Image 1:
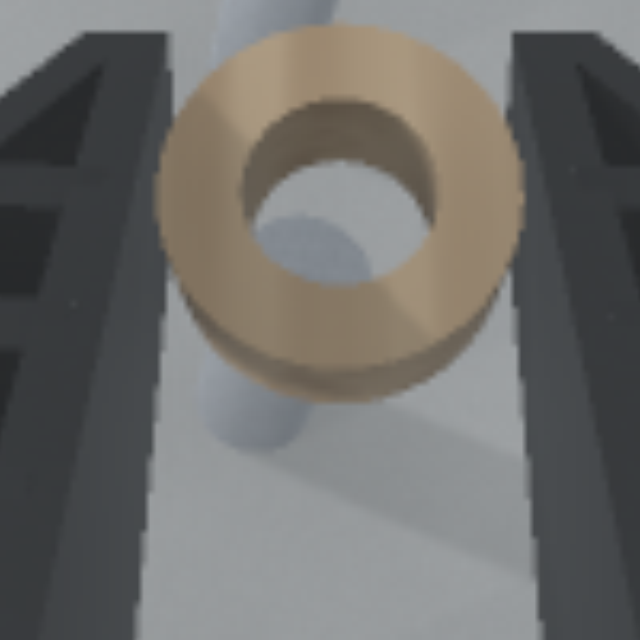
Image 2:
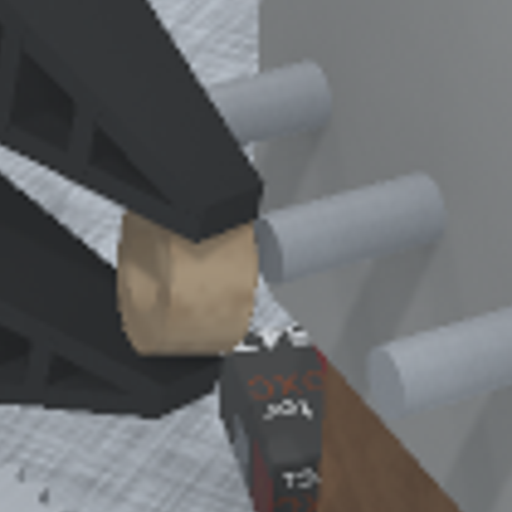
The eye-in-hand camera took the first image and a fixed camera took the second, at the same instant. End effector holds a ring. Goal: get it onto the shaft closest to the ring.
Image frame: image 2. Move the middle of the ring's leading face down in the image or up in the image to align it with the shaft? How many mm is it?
Up, 0.9 mm
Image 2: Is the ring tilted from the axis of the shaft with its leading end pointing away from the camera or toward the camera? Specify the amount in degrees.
Toward, 1 degree
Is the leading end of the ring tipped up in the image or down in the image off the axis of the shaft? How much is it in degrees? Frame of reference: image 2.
Down, 15 degrees
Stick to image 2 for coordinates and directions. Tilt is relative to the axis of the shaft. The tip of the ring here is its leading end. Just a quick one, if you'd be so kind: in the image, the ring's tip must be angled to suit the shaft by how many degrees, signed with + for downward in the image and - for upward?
-15°
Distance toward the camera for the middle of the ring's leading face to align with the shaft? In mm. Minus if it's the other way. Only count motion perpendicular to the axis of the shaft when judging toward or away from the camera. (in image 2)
0.9
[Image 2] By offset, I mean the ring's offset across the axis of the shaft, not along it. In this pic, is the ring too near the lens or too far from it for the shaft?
Too far
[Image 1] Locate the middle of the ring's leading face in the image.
[339, 244]
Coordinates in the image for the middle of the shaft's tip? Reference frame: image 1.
[304, 276]
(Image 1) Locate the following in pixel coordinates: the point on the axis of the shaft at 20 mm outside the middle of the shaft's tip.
[370, 113]
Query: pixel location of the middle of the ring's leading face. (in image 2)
[228, 269]
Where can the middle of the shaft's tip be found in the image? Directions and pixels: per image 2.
[266, 251]
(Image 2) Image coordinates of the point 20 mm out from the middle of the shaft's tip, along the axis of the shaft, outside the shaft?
[111, 294]
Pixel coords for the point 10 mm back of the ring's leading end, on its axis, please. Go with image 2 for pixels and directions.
[146, 269]
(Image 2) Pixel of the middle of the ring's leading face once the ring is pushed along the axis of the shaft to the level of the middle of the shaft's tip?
[265, 259]
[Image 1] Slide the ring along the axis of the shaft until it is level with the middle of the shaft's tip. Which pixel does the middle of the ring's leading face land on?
[324, 279]
